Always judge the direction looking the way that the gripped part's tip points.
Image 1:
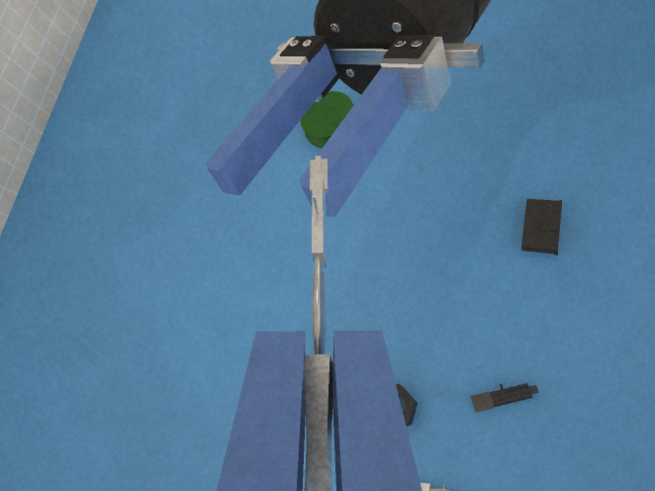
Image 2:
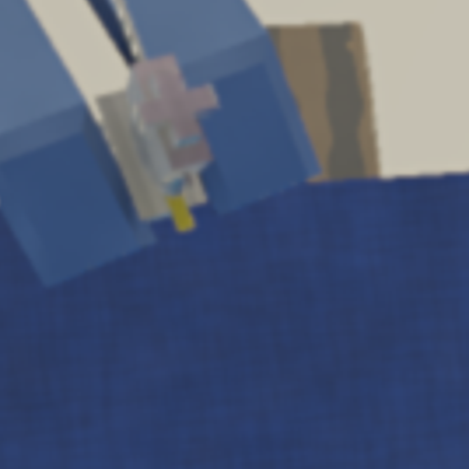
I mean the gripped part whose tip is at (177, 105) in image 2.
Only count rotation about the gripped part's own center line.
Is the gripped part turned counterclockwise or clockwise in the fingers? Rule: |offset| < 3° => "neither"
Counterclockwise
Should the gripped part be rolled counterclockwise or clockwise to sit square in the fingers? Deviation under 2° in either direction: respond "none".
Clockwise
